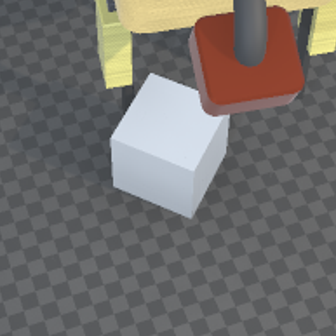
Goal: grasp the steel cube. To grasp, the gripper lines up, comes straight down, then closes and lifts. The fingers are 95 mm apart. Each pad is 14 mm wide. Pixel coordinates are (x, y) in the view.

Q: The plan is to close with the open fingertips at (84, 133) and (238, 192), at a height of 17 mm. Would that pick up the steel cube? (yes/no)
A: yes
